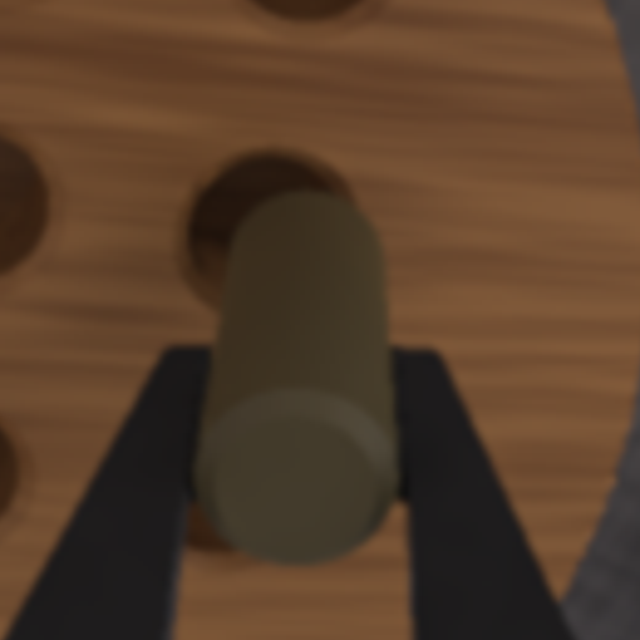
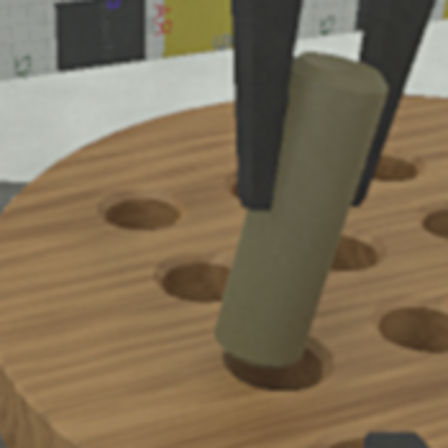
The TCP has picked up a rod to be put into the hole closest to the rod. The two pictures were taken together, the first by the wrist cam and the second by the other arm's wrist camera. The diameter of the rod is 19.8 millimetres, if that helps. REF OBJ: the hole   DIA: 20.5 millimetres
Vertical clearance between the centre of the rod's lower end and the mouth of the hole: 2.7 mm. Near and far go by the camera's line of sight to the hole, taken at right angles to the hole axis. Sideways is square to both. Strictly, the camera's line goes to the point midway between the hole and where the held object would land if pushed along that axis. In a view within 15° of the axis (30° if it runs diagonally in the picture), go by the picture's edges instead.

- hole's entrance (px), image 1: (268, 236)
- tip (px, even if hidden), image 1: (307, 258)
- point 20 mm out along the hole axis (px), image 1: (299, 297)
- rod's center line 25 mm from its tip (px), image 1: (303, 336)
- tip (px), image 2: (256, 349)
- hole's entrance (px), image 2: (278, 359)
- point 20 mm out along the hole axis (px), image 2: (286, 279)
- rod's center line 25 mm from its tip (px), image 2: (287, 244)
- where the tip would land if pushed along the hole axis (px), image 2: (255, 359)
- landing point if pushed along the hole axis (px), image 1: (303, 250)
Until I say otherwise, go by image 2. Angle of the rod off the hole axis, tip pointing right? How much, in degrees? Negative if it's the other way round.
-10
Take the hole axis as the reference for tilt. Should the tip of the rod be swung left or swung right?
It should be swung right.
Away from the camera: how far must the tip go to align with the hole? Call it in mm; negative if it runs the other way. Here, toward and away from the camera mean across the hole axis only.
1
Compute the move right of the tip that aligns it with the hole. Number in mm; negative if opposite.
5
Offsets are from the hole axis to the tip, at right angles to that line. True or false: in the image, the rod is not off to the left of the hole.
False
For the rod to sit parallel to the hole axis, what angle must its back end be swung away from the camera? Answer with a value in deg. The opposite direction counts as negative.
-7
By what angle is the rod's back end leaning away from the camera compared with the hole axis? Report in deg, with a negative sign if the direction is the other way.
7
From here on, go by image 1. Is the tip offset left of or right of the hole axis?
right
